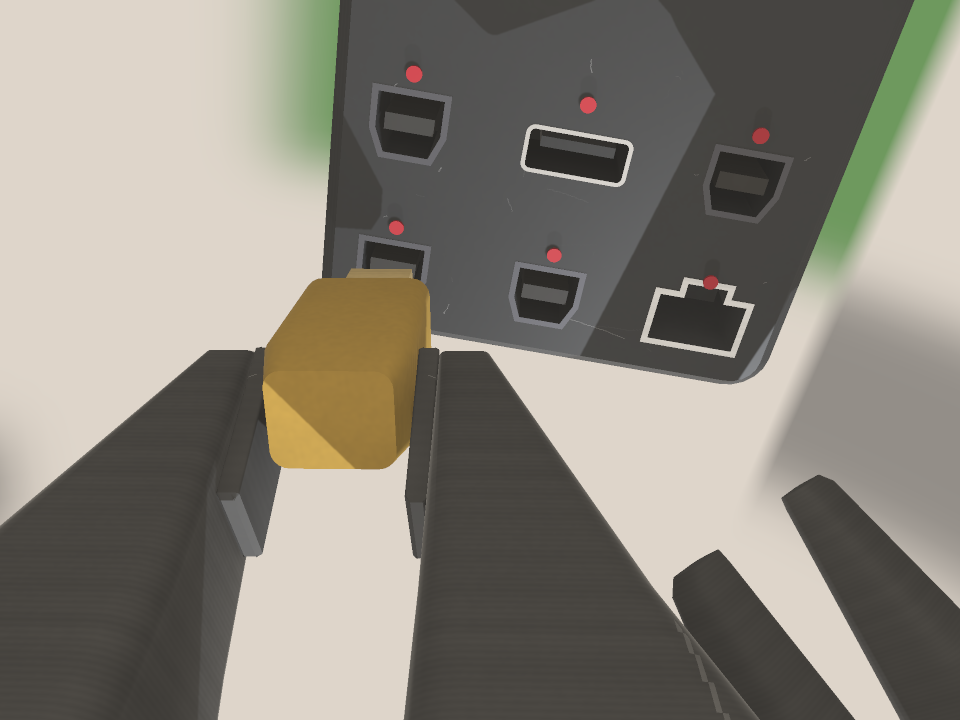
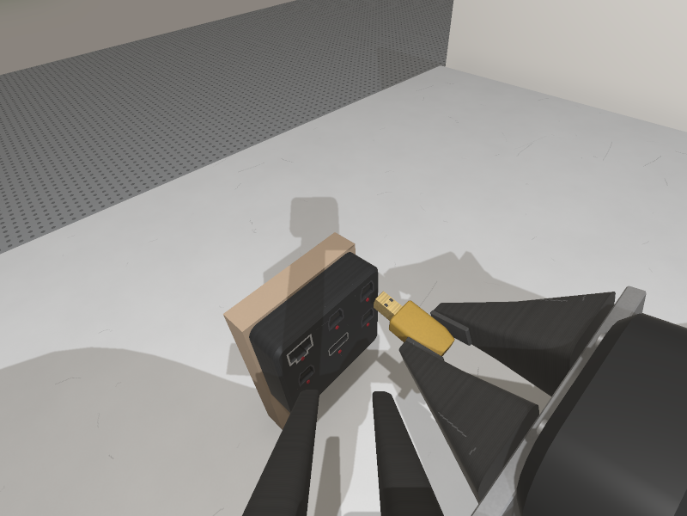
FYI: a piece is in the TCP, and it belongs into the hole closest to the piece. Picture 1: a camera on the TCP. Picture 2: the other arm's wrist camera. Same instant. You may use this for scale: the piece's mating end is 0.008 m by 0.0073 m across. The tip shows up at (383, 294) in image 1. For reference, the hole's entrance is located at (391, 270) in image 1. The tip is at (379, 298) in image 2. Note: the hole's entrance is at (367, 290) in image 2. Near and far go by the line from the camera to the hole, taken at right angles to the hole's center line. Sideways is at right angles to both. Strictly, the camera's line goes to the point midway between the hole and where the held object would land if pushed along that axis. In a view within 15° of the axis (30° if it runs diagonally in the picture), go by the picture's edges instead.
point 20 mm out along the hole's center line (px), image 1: (365, 343)
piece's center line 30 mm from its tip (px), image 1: (344, 387)
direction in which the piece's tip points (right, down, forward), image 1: [0.03, -0.38, 0.92]
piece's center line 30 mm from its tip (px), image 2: (430, 340)
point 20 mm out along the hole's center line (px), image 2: (400, 312)
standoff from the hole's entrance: 7.3 mm
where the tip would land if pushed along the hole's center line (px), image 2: (367, 290)
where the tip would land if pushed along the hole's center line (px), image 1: (391, 270)

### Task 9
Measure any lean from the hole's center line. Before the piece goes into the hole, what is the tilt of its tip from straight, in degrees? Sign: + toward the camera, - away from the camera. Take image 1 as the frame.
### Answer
-9.9°

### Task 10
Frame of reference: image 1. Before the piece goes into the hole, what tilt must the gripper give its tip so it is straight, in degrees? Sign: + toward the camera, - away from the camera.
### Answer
+9.9°

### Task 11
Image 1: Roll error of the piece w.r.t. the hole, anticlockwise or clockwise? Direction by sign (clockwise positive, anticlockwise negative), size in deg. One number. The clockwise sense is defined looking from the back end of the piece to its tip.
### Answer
-9.8

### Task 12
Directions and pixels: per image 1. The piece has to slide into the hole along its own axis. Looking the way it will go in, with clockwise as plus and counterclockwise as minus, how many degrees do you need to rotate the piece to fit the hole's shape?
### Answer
+9.8°

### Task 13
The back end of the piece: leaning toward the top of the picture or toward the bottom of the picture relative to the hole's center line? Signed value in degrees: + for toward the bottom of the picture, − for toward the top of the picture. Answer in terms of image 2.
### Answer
+6.1
